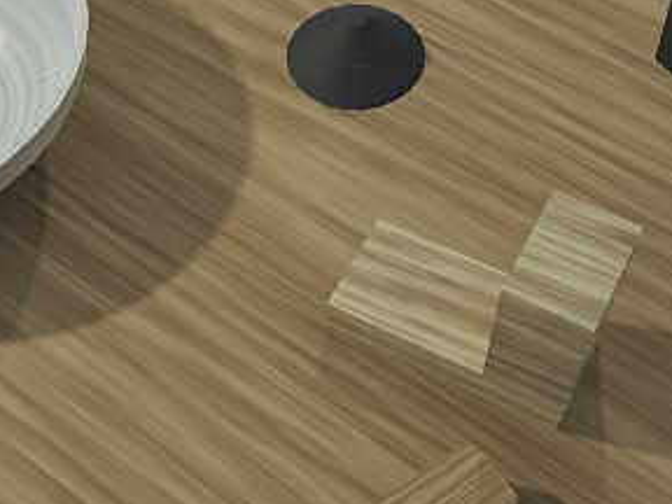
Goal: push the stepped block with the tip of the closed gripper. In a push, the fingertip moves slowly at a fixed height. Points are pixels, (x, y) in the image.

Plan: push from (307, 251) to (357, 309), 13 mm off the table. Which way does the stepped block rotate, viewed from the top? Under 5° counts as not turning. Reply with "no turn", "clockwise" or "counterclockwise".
counterclockwise
